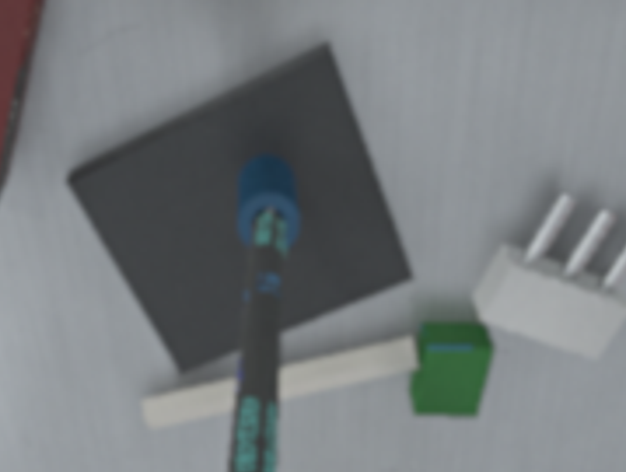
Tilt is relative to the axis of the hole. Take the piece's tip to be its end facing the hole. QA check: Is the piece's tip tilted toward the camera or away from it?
The tip is tilted 3° away from the camera.
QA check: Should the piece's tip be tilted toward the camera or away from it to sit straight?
The tip should be tilted 3° toward the camera.
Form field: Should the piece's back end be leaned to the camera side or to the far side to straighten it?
The back end should be leaned 3° to the far side.
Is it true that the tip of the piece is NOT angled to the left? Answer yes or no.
yes
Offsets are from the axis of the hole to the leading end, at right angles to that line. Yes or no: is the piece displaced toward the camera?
Yes
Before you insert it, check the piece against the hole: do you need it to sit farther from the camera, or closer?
Farther
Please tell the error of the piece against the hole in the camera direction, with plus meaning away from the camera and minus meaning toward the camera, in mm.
-5 mm
